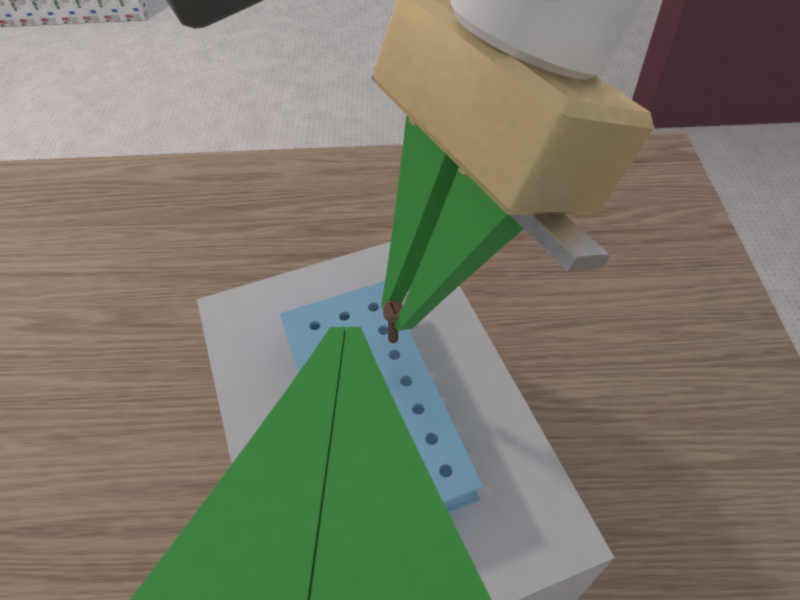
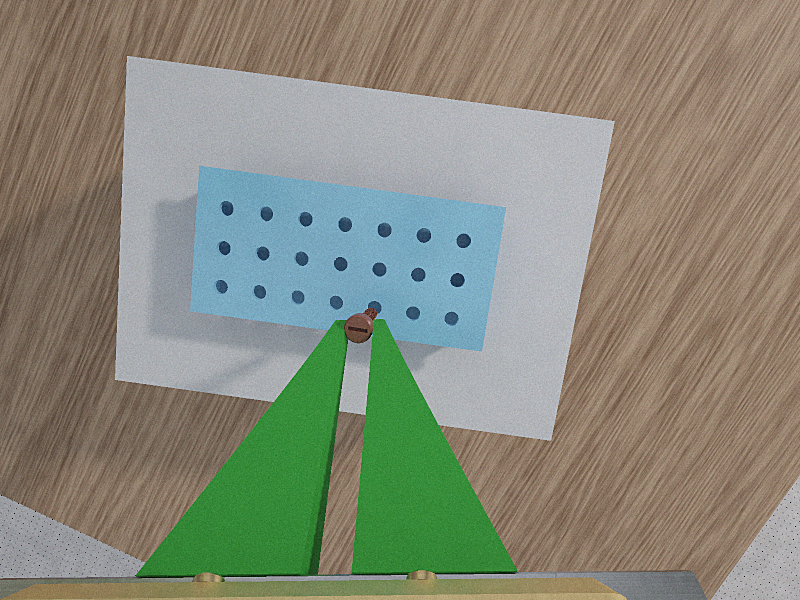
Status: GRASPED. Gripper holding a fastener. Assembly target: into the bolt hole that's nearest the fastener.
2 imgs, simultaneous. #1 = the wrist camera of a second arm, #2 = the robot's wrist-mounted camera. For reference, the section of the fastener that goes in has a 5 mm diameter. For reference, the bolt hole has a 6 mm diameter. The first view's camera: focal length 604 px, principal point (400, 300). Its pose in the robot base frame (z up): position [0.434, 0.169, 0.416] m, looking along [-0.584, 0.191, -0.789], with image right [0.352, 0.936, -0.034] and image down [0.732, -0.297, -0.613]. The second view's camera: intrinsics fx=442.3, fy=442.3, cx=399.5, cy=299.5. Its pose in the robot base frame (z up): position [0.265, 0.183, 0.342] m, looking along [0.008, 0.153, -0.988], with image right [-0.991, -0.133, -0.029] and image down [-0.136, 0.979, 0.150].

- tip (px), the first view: (393, 339)
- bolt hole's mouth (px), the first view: (394, 354)
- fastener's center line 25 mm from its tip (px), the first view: (393, 310)
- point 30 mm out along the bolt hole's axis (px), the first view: (391, 319)
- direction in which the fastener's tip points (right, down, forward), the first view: [-0.01, 0.57, 0.82]
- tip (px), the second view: (370, 313)
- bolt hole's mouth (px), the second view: (374, 308)
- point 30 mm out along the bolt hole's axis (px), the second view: (367, 322)
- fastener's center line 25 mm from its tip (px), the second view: (358, 328)
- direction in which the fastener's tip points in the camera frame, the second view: [0.10, -0.16, 0.98]
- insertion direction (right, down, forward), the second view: [0.03, -0.15, 0.99]
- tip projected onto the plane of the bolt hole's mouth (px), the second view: (374, 307)
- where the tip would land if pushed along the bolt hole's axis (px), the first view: (394, 355)
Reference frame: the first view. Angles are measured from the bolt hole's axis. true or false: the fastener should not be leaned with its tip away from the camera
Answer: true
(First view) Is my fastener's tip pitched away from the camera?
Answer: Yes.
